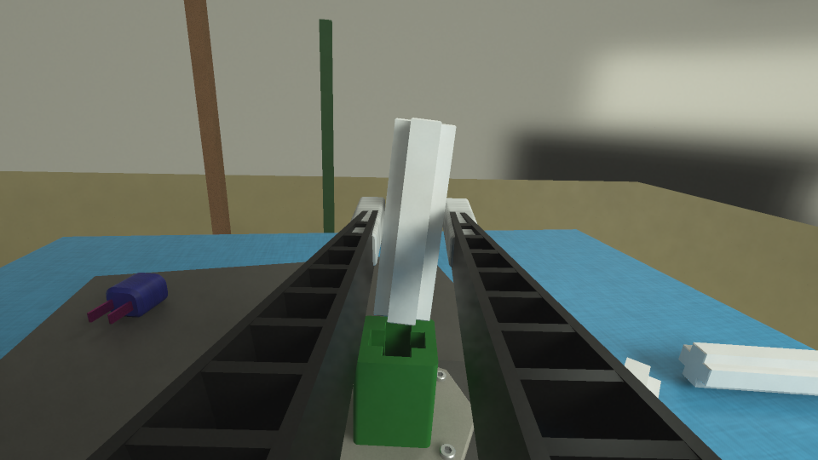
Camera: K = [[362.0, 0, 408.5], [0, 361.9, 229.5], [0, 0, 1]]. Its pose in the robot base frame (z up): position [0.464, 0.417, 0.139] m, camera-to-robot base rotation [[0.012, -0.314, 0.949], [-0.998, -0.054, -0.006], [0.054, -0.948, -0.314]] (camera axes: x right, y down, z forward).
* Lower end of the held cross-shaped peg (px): [401, 313]
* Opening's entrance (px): [397, 338]
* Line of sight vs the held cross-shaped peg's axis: 68 degrees
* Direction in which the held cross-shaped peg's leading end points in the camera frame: [-0.12, 0.98, 0.15]
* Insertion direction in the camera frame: [-0.05, 0.95, 0.31]
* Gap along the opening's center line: 12 mm
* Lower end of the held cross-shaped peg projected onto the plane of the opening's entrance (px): [400, 337]
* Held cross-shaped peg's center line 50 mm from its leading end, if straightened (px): [408, 193]
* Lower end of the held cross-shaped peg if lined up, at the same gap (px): [398, 313]
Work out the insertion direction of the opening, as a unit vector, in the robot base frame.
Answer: [0.00, 0.00, -1.00]
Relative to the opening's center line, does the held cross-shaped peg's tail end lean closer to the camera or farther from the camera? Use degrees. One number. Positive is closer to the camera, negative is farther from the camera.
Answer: -9
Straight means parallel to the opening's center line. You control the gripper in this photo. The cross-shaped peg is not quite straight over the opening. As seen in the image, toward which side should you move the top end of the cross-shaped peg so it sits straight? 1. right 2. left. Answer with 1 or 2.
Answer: 2
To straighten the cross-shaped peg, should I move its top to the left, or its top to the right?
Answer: Top to the left
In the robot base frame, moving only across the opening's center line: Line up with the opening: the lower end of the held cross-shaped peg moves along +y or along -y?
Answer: +y
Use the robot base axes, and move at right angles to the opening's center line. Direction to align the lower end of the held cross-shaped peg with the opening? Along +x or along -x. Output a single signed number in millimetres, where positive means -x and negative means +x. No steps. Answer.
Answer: 0
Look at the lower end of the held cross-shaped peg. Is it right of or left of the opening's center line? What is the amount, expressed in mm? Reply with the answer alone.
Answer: Right, 1 mm
